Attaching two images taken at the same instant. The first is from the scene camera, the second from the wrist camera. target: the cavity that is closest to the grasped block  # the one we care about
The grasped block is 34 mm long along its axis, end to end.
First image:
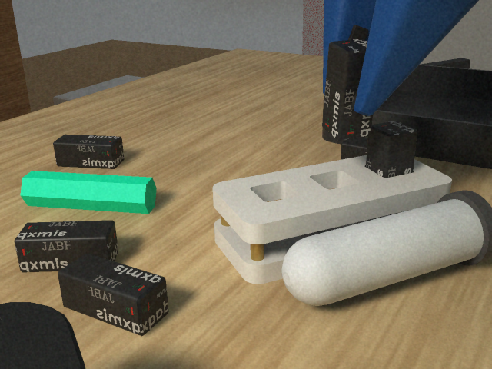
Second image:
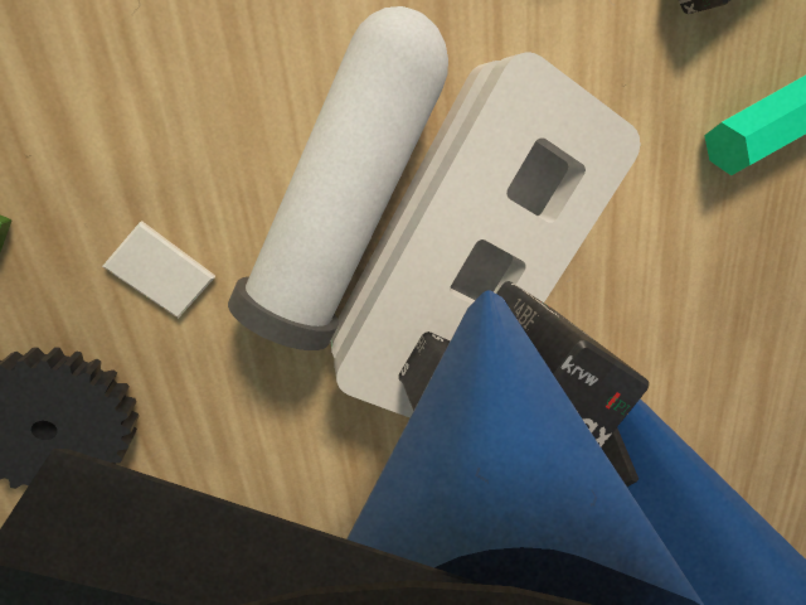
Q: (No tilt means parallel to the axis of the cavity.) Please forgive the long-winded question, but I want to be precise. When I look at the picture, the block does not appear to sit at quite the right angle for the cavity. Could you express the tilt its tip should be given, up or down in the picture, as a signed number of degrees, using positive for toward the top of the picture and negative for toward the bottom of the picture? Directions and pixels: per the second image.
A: +3.4°
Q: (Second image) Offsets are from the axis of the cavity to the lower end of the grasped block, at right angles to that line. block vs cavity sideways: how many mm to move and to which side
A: 1.8 mm, right
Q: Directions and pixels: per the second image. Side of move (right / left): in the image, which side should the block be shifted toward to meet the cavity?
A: Right
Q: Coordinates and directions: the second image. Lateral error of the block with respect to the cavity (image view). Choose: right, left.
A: Left
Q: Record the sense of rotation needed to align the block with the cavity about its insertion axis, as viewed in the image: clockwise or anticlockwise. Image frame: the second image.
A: anticlockwise
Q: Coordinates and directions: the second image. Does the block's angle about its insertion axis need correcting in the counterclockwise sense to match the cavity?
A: Yes.
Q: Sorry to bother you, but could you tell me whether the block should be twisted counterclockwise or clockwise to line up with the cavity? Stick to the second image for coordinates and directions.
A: Counterclockwise
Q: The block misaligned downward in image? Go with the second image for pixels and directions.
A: Yes
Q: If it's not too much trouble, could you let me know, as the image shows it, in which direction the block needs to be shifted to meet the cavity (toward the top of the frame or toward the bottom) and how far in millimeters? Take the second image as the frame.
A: Toward the top of the frame, 3.8 mm
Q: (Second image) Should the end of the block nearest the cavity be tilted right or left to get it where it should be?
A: left
